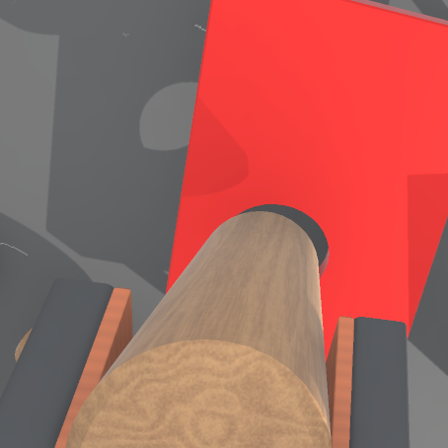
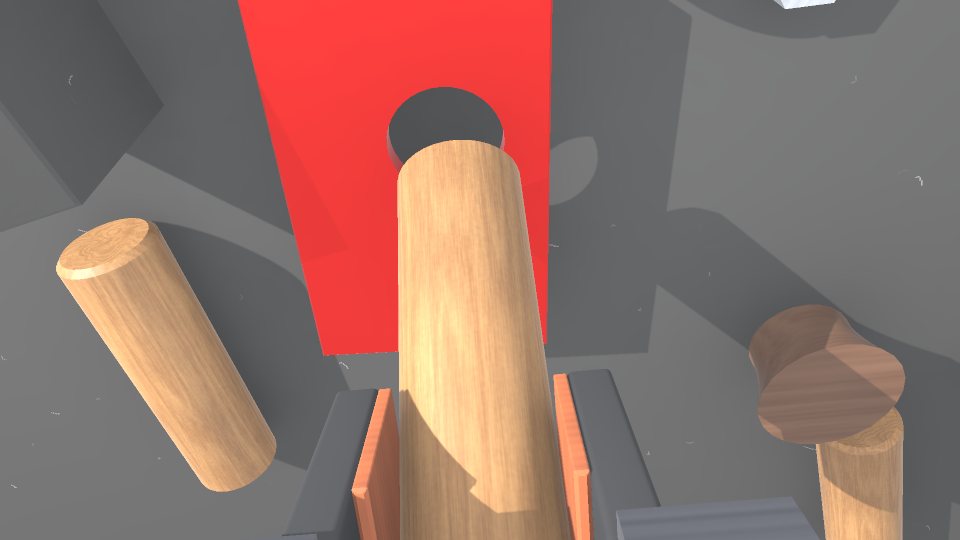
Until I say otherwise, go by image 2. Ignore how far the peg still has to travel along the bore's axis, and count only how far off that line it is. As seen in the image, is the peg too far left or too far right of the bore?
Too far right
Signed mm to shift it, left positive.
2.6 mm
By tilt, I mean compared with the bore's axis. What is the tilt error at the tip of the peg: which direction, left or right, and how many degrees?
Left, 3°
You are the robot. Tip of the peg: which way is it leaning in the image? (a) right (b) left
b
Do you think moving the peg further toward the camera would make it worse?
No
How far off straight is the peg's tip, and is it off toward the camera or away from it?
19°, toward the camera
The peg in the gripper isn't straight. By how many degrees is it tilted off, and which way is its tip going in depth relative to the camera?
19°, tip toward the camera
